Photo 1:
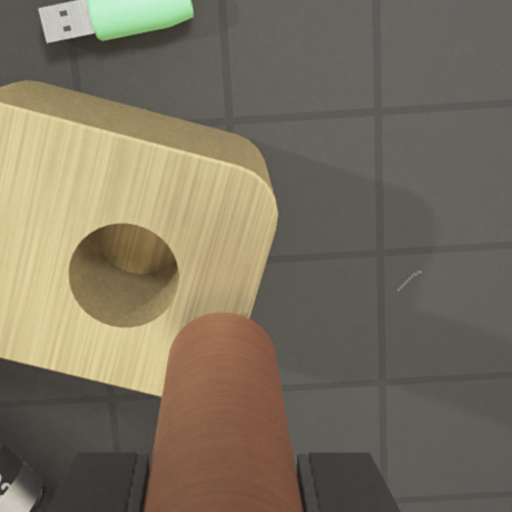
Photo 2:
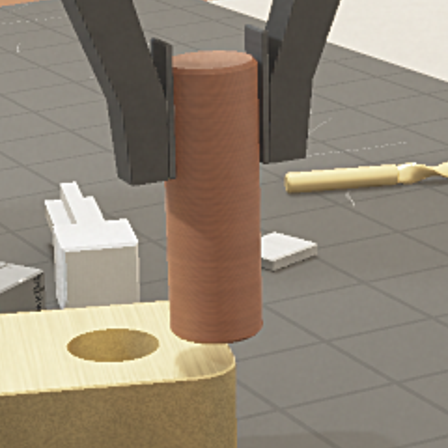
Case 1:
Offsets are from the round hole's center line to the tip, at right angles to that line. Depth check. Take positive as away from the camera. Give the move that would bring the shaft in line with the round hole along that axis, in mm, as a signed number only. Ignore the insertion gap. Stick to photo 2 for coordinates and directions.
+7.0
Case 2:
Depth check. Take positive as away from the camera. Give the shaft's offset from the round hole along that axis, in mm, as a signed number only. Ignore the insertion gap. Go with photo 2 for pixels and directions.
-7.0
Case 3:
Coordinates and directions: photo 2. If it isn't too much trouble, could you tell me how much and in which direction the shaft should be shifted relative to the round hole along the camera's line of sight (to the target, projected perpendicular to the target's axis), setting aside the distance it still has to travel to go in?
7.0 mm away from the camera
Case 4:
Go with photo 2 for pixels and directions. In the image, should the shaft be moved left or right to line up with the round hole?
Left
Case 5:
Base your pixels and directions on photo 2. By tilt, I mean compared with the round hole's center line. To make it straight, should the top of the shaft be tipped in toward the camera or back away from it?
It should be tipped 2 degrees in toward the camera.
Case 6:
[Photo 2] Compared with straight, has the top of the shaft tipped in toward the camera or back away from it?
It has tipped 2 degrees back away from the camera.
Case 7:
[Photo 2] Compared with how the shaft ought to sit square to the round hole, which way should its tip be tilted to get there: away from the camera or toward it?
Away from the camera
